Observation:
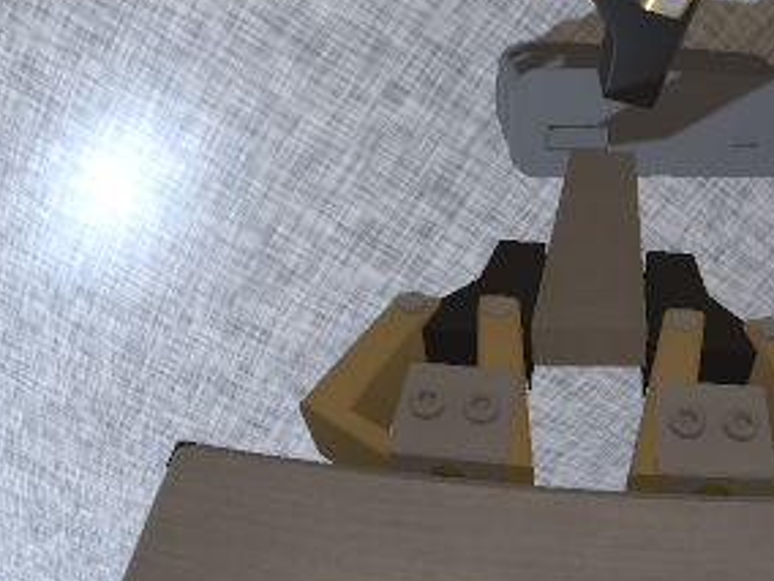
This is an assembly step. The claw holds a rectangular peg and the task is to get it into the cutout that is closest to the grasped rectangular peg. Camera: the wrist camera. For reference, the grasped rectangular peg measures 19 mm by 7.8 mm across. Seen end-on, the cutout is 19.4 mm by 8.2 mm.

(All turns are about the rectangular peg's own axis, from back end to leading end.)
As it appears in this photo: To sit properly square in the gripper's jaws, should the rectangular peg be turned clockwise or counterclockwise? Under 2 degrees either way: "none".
Clockwise
